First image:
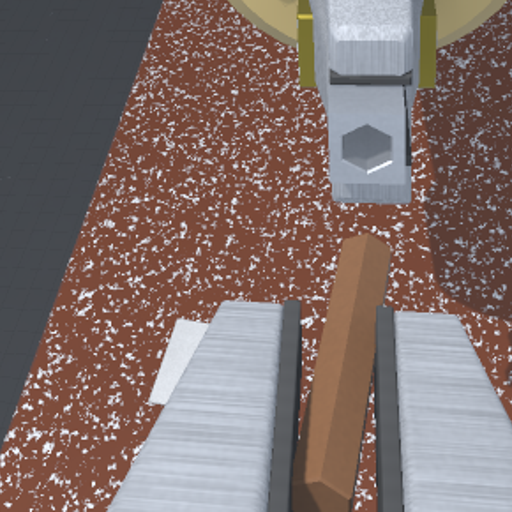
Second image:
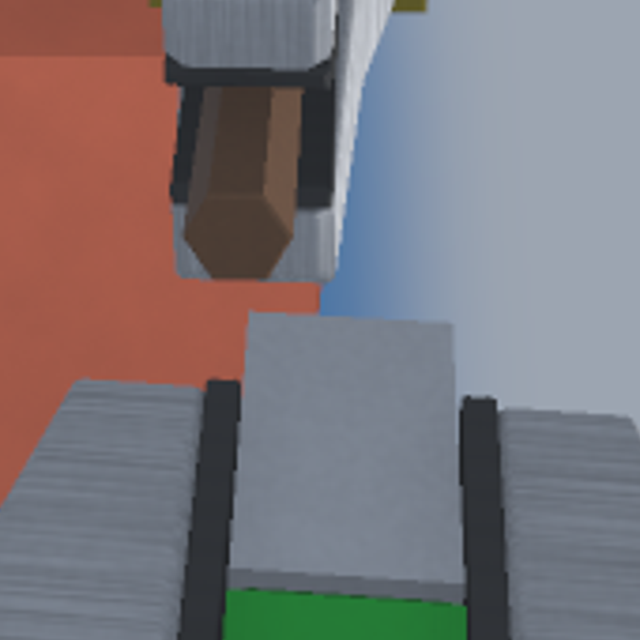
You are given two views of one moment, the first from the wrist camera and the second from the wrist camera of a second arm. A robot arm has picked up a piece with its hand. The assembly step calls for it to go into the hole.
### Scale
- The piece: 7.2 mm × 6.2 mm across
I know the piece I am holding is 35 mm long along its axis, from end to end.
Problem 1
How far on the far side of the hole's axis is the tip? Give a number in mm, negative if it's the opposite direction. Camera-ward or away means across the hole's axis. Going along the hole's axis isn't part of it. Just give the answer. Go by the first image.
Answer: 7.2

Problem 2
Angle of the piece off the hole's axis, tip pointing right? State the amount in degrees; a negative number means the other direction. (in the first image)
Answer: 9

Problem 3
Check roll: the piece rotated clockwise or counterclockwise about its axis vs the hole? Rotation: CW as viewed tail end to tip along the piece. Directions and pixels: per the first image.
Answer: Clockwise

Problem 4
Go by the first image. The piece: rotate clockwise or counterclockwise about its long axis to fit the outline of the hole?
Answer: Counterclockwise

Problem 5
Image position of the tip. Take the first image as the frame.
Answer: [366, 253]

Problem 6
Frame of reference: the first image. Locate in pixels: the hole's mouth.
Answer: [366, 149]

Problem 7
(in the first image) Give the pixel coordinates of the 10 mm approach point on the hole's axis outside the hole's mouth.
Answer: [368, 197]

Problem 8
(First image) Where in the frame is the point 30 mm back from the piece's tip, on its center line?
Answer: [327, 459]

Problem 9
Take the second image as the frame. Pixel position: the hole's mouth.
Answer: [348, 387]

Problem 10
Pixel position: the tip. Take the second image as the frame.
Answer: [237, 239]

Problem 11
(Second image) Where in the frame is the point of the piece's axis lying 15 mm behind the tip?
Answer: [250, 119]

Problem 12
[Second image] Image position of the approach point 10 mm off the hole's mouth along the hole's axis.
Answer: [350, 266]

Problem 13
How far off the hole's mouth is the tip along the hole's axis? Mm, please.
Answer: 12.2 mm

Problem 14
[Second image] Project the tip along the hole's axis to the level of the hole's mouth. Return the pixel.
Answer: [224, 383]

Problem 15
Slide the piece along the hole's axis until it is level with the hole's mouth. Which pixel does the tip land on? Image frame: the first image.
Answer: [365, 191]
